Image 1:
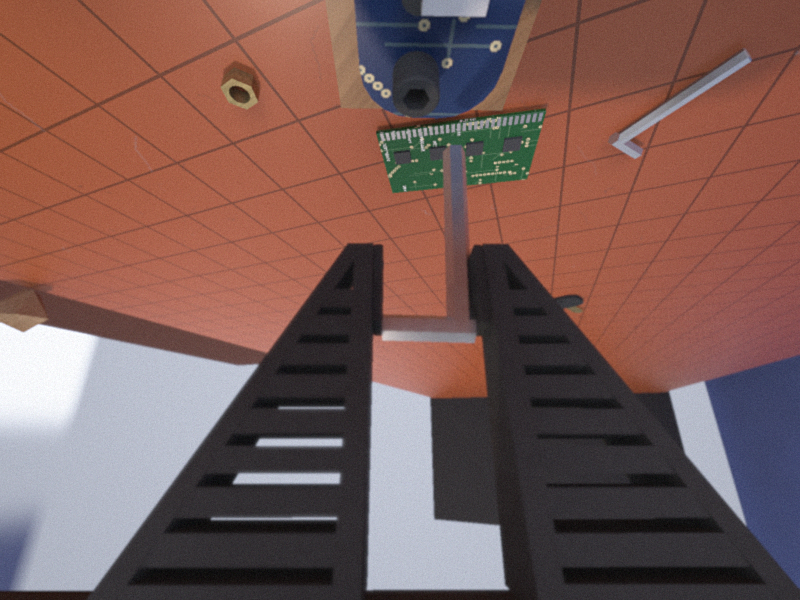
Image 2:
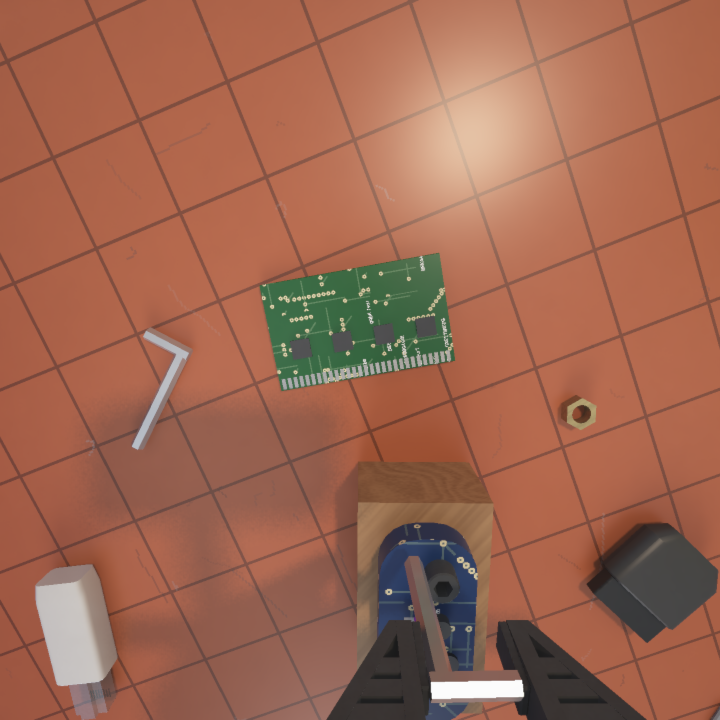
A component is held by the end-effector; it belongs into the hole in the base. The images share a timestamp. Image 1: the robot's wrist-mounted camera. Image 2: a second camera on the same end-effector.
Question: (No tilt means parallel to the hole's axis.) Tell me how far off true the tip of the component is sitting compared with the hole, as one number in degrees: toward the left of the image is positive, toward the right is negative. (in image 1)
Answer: -2°

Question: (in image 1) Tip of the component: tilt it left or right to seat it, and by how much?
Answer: Left by 2°

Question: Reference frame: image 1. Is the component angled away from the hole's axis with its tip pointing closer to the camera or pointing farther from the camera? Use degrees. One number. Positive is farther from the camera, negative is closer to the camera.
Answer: -1

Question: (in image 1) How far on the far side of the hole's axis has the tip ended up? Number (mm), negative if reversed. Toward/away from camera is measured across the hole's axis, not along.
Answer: +10.6

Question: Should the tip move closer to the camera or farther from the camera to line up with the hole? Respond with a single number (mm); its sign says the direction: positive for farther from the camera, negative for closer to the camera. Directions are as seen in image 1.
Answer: -10.6

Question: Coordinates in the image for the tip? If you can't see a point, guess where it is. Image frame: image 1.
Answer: [453, 151]

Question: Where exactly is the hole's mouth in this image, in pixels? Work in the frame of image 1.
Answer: [416, 99]

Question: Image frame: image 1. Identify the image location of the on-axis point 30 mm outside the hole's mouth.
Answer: [420, 244]

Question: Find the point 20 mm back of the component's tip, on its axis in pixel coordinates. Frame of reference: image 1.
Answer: [456, 236]

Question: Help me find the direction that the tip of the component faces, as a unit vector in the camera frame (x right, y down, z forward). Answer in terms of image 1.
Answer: [0.03, -0.94, 0.33]

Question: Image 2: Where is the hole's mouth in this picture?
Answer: [443, 589]

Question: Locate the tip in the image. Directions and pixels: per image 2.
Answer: [413, 562]

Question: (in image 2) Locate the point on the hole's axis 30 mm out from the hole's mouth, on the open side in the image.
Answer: [469, 685]

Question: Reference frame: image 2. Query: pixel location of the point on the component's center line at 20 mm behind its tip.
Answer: [426, 616]

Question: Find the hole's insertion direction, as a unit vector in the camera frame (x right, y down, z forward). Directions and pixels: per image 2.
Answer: [0.00, -0.16, 0.99]

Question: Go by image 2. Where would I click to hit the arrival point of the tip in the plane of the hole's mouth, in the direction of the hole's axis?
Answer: [411, 555]

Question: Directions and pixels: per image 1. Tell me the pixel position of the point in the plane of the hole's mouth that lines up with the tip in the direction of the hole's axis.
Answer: [453, 139]
